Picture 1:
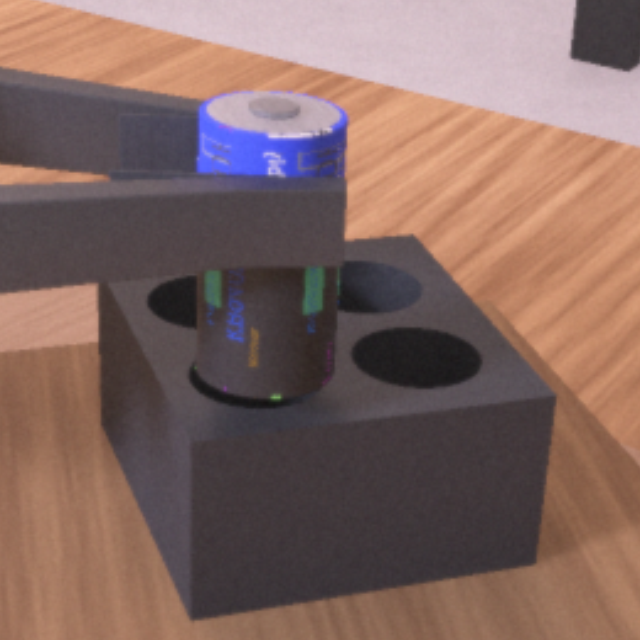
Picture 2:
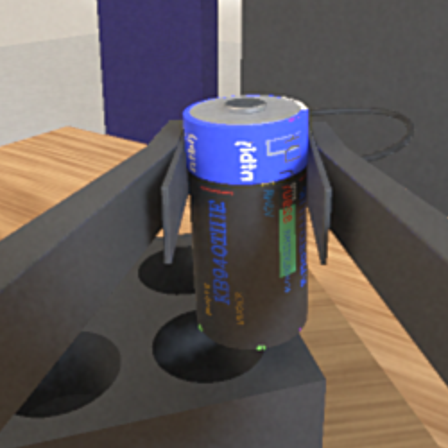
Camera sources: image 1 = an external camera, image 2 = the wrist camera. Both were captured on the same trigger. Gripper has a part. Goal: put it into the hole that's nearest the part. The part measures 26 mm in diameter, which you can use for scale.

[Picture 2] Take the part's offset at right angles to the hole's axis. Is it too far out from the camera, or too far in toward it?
Too far out from the camera, 1.1 mm.

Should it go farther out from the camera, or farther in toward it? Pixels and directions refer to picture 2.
Farther in toward the camera, 1.1 mm.

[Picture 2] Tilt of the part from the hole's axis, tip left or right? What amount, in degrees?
3° right

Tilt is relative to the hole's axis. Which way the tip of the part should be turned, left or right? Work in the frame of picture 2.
It should be turned to the left.

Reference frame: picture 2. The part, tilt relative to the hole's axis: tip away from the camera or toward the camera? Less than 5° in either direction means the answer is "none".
none
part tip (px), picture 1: (265, 369)
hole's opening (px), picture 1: (256, 375)
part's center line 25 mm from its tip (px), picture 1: (269, 245)
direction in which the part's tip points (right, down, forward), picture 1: [-0.08, 0.87, 0.49]
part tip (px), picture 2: (252, 314)
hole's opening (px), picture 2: (209, 342)
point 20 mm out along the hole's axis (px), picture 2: (208, 267)
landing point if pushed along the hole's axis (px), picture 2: (252, 338)
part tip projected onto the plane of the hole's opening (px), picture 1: (264, 400)

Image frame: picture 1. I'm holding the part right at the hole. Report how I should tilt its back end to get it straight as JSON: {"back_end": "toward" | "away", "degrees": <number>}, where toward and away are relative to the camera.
{"back_end": "toward", "degrees": 3}

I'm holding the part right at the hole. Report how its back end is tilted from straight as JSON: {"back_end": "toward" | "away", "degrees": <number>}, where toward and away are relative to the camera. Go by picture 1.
{"back_end": "away", "degrees": 3}
